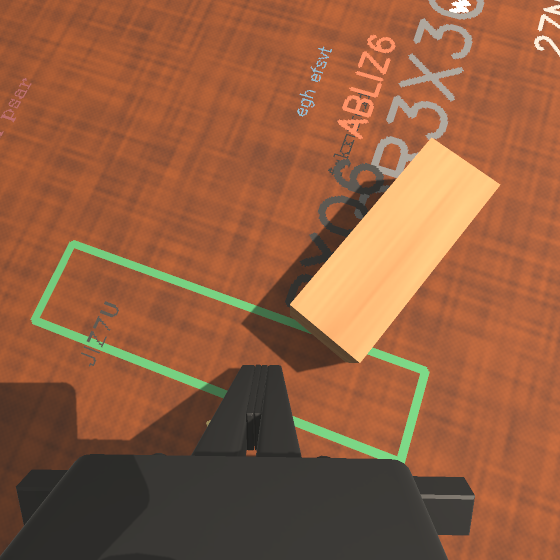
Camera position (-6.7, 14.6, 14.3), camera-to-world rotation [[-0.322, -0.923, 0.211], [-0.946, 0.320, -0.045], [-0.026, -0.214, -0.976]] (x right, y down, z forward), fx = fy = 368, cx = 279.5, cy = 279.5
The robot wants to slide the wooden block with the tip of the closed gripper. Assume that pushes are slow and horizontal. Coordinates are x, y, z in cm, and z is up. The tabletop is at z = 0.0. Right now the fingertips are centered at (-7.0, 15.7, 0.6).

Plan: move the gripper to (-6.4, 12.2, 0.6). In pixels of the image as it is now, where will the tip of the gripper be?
(348, 330)

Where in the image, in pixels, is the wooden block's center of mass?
(386, 255)

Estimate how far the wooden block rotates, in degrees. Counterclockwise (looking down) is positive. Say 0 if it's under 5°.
10
